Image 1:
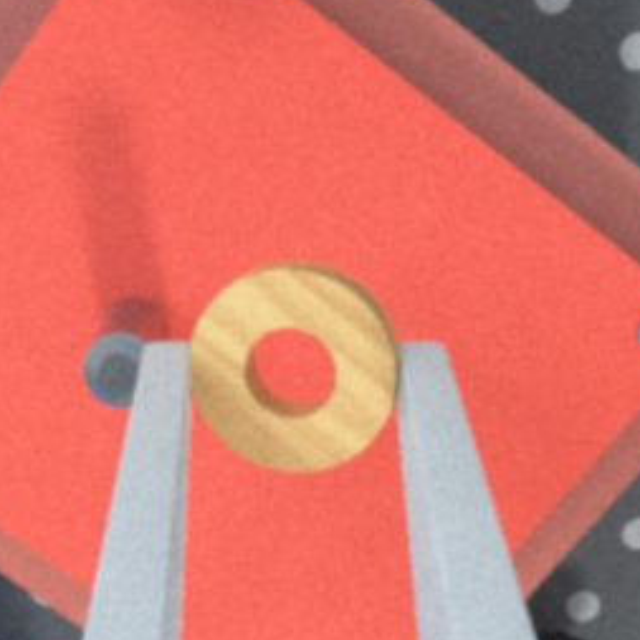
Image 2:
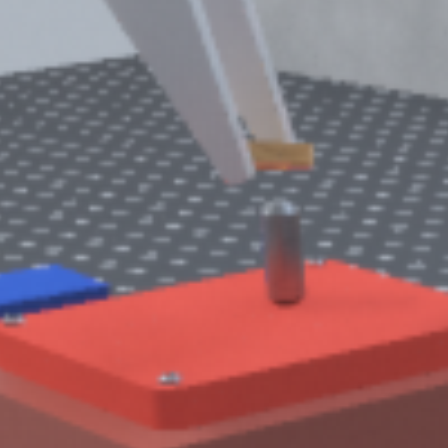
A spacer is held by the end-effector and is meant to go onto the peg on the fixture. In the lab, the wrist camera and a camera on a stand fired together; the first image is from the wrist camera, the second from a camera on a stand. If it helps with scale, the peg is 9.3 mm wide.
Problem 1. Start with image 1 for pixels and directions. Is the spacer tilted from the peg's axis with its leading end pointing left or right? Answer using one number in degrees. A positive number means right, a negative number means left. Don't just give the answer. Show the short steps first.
Leading end at (299, 359)
10 mm back along its center line: (278, 388)
If it were straight, that would be at (302, 385)
The difference has a component of 24.2 px left
At about 9.99 px/mm, that's 24.2 / 9.99 = 2.4 mm
Its rear end leans asin(2.4 / 10) = 14° that way, so its leading end points right
Answer: 14
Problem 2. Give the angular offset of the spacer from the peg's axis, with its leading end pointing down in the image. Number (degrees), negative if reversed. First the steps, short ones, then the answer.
Leading end at (299, 359)
10 mm back along its center line: (278, 388)
If it were straight, that would be at (302, 385)
The difference has a component of 4.4 px down in the image
At about 9.59 px/mm, that's 4.4 / 9.59 = 0.5 mm
Its rear end leans asin(0.5 / 10) = 3° that way, so its leading end points up in the image
Answer: -3
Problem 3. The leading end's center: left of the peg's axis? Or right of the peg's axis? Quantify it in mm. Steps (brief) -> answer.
Leading end at (299, 359), peg at (120, 375)
Gap along the axis ≈ 12.5 mm
Pushed straight on, it lands at (296, 332)
Its miss has a component of 176.5 px right
Scale that way ≈ 8.57 px/mm
Offset = 176.5 / 8.57 = 20.6 mm
Answer: 20.6 mm right
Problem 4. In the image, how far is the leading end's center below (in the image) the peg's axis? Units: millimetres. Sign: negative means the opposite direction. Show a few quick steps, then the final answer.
Leading end at (299, 359), peg at (120, 375)
Gap along the axis ≈ 12.5 mm
Pushed straight on, it lands at (296, 332)
Its miss has a component of 44.7 px up in the image
Scale that way ≈ 8.31 px/mm
Offset = 44.7 / 8.31 = 5.4 mm
Answer: -5.4
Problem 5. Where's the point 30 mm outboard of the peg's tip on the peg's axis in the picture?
(90, 457)
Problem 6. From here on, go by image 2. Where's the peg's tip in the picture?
(278, 202)
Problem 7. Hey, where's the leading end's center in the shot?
(263, 166)
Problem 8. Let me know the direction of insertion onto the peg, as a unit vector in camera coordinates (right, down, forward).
[0.01, 0.93, 0.36]
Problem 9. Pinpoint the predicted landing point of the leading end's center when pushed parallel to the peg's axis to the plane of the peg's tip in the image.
(268, 222)
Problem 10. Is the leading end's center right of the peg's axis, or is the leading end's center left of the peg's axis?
Left
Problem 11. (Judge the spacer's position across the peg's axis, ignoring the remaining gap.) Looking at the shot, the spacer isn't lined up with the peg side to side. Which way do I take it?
Right
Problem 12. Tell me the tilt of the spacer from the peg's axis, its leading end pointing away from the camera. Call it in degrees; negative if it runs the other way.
-14
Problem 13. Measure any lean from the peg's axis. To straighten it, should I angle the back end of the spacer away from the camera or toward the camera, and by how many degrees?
Toward the camera, 14 degrees
